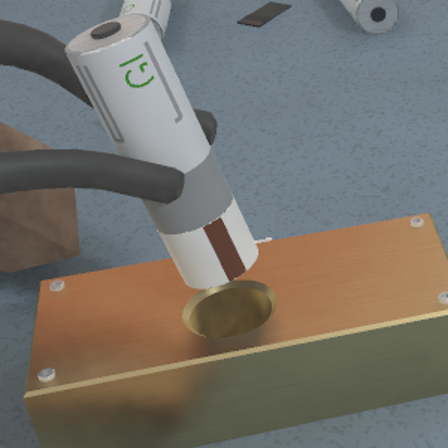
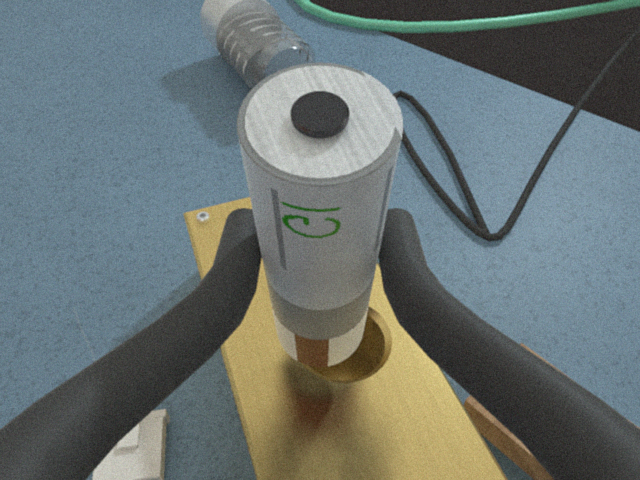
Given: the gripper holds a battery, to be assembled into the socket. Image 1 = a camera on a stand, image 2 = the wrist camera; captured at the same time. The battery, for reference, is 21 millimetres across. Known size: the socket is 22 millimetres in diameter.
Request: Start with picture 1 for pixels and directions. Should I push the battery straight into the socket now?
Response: Not yet. Tilt the battery's rear end 12 degrees to the right and 5 degrees nearer to the camera, pivoting on its tip. Move the battery 6.3 mm nearer to the camera. Then push it straight in.
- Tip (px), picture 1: (221, 265)
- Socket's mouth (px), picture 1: (230, 307)
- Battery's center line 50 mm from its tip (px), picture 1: (142, 105)
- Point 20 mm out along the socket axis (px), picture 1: (217, 247)
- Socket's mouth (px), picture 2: (342, 338)
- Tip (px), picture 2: (320, 324)
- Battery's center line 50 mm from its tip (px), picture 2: (320, 207)
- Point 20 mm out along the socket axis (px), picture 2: (345, 289)
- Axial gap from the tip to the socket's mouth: 9.8 mm
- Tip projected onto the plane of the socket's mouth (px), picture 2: (320, 346)
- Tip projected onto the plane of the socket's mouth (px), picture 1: (227, 294)
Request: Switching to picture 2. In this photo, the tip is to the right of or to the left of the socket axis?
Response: Left
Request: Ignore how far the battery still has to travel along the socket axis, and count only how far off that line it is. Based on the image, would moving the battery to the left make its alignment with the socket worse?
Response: Yes
